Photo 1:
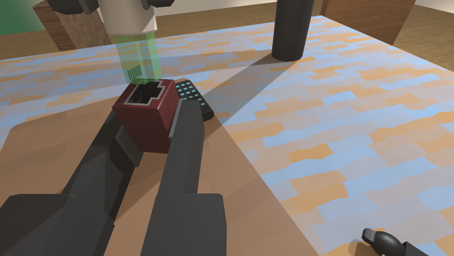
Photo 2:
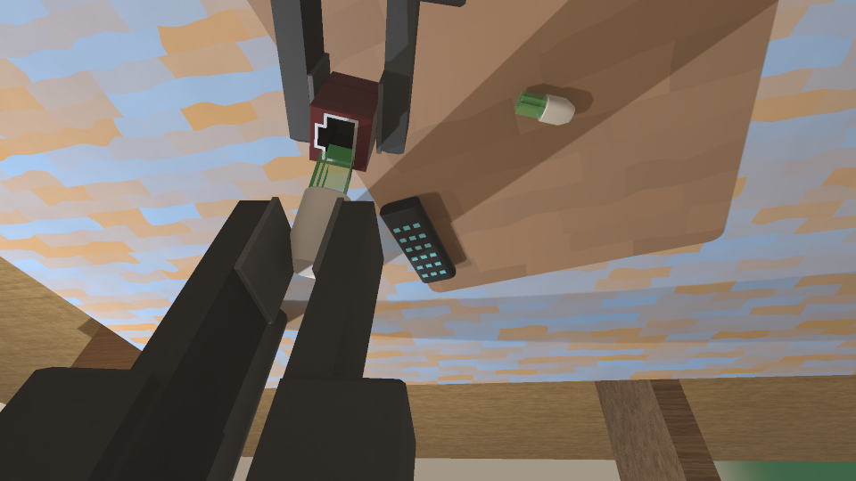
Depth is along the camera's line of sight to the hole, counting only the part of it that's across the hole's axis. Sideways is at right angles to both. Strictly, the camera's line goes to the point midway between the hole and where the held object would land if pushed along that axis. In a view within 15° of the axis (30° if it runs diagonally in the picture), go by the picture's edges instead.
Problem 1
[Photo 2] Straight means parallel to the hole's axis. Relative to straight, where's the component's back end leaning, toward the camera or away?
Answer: It's leaning away from the camera.
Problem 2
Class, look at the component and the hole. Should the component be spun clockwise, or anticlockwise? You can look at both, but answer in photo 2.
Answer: anticlockwise
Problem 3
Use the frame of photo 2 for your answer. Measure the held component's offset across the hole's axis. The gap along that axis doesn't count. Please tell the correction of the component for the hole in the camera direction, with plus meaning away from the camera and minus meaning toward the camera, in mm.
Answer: -4 mm
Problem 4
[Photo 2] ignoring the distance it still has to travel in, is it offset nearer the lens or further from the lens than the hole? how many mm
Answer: further from the lens, 4 mm
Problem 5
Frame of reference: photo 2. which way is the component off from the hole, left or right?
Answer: right
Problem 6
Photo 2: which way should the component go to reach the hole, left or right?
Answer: left
